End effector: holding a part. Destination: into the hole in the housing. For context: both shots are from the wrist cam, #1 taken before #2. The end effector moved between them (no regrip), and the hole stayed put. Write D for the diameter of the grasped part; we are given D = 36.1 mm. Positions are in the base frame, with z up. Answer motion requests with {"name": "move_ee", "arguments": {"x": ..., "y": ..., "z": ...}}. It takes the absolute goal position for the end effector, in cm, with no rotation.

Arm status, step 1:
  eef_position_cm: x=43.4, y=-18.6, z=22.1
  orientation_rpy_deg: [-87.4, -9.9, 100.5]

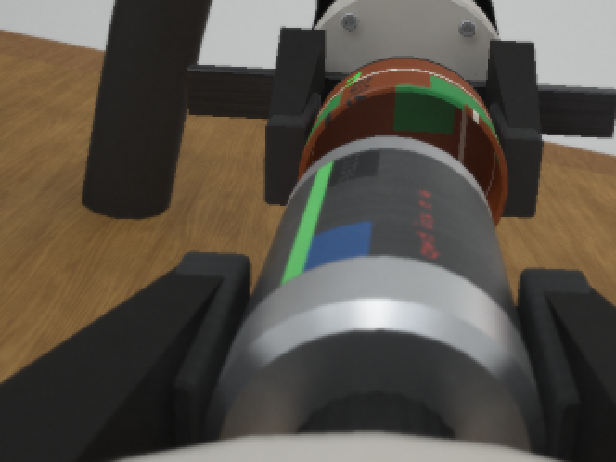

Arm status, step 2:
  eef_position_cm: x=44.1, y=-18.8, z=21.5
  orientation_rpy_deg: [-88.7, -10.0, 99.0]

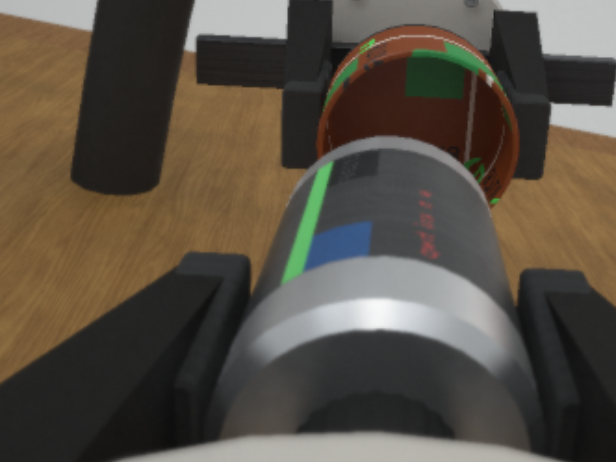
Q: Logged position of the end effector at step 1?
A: x=43.4, y=-18.6, z=22.1

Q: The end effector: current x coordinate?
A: 44.1
